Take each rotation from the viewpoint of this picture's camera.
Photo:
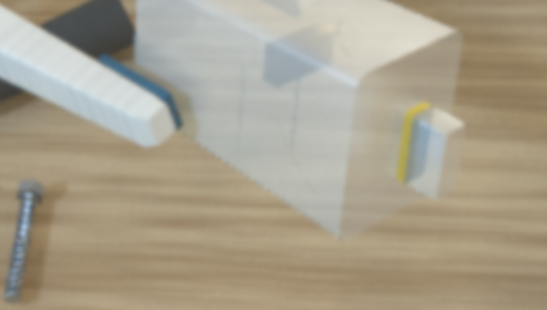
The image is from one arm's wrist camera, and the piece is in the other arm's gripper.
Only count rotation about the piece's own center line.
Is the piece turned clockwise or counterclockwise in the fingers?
Clockwise
